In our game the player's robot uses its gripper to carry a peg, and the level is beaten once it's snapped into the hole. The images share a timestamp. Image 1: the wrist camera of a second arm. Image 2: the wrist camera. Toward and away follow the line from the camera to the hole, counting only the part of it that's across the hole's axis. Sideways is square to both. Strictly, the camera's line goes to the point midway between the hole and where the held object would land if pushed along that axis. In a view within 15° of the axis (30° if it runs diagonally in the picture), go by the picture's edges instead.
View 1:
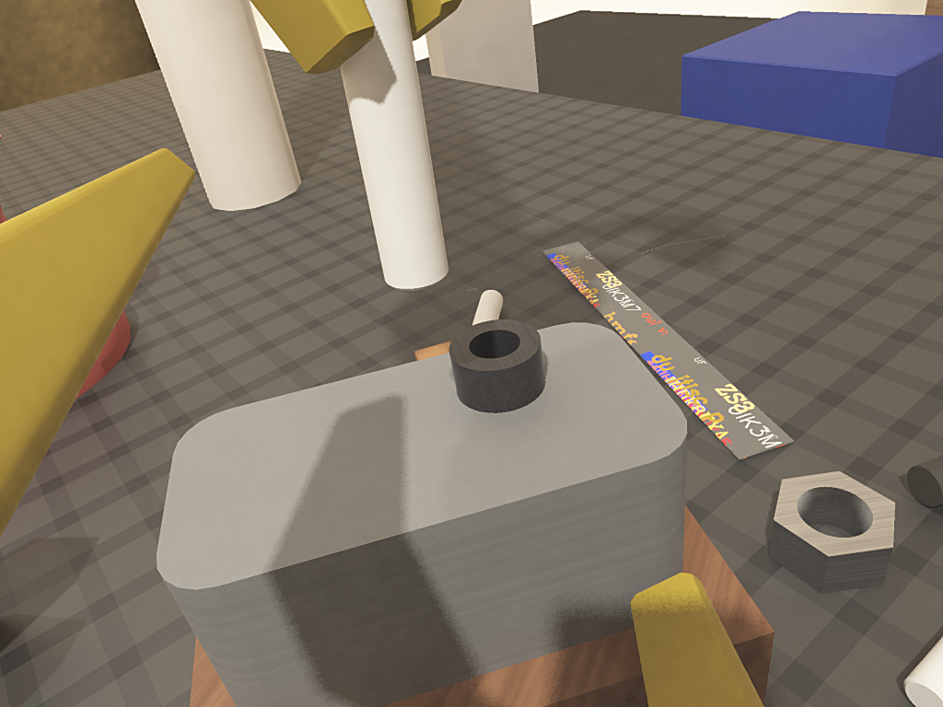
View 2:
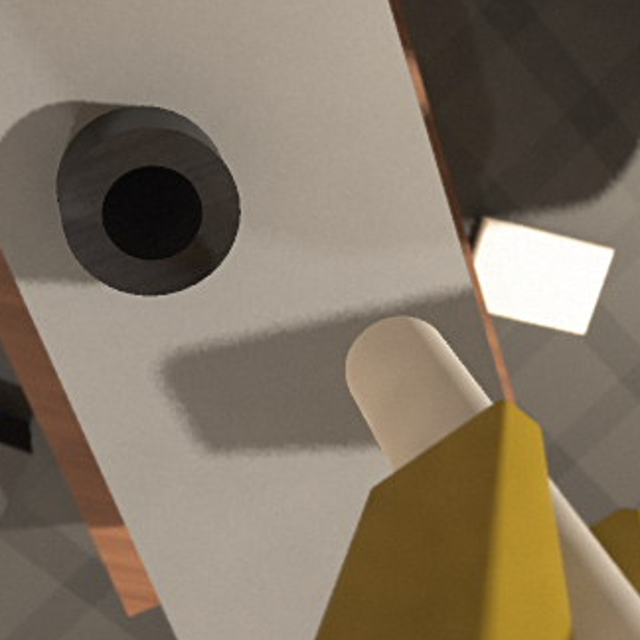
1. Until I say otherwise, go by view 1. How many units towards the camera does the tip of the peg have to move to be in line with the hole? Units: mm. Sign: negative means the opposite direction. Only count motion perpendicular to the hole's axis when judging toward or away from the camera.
-16.9
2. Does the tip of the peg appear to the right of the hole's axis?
No
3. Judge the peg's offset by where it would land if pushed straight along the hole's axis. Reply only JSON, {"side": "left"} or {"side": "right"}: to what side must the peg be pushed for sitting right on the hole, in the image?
{"side": "right"}
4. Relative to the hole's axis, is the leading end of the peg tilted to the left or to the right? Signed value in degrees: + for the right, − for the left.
-1
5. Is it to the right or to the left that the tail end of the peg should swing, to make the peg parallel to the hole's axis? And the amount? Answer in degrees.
1° left
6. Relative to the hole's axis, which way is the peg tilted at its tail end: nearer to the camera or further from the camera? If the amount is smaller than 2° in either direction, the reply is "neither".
neither
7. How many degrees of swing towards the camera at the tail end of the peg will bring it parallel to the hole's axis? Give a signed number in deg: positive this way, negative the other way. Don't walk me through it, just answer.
1
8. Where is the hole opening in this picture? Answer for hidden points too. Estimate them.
(494, 343)
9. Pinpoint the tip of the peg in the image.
(417, 277)
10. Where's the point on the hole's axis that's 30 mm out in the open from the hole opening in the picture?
(472, 191)
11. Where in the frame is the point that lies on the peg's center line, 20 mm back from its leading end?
(392, 144)
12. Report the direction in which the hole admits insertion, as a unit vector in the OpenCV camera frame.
[0.14, 0.82, 0.55]
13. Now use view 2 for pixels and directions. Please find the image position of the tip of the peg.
(395, 363)
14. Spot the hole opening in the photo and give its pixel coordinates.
(152, 213)
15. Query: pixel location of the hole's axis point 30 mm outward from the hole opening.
(191, 318)
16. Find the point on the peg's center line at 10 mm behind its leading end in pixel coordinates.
(423, 406)
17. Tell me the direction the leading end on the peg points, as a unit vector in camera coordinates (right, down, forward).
[-0.31, -0.34, 0.89]
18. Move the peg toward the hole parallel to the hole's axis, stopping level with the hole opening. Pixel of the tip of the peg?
(336, 275)
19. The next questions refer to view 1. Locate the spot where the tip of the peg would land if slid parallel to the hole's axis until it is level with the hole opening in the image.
(444, 408)
